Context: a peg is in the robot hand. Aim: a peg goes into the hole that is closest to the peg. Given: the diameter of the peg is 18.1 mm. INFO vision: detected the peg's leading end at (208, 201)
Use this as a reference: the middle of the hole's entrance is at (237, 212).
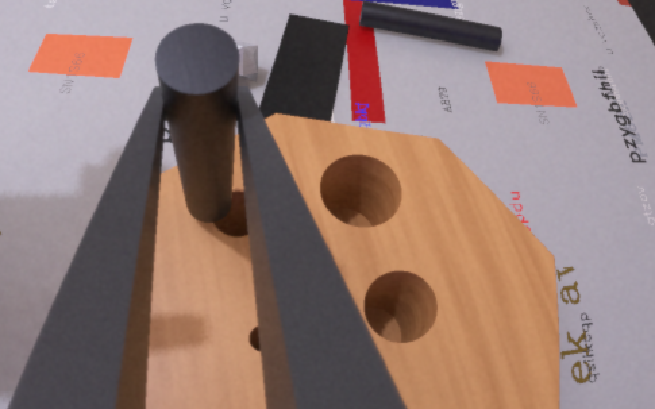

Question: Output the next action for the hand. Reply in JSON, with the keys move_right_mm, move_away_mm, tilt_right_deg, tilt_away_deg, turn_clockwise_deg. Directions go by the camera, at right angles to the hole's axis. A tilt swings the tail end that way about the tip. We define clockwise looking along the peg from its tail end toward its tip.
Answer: {"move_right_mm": 11.1, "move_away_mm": -1.6, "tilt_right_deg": -1, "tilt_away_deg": 11, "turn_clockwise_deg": 0}
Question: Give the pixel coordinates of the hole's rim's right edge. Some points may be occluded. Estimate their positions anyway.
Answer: (263, 210)
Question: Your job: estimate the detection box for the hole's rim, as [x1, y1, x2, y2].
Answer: [211, 190, 263, 235]
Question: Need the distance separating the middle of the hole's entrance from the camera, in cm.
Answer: 21.0 cm
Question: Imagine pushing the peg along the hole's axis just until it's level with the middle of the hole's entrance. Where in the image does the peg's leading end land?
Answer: (209, 210)
